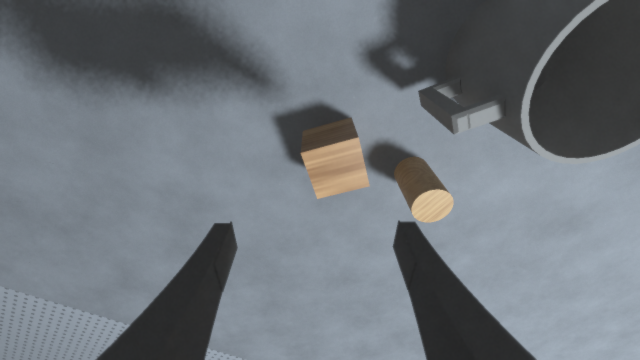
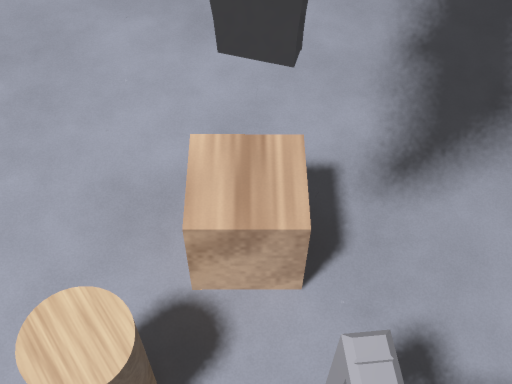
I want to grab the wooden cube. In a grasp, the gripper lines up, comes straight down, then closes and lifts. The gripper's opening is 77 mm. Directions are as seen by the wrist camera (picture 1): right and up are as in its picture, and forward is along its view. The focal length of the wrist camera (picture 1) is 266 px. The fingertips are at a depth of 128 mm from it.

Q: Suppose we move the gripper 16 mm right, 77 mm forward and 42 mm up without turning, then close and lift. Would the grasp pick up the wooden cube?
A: Yes.

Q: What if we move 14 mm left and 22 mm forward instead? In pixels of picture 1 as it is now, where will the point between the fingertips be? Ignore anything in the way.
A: (291, 226)

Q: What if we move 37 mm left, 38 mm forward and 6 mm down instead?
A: (257, 230)

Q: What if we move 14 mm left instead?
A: (285, 234)

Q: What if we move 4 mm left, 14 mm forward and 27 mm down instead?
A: (307, 279)

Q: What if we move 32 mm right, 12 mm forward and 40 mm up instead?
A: (375, 153)

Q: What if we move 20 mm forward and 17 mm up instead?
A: (316, 197)

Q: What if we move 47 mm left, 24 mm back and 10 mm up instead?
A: (193, 222)

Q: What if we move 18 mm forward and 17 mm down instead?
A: (316, 257)
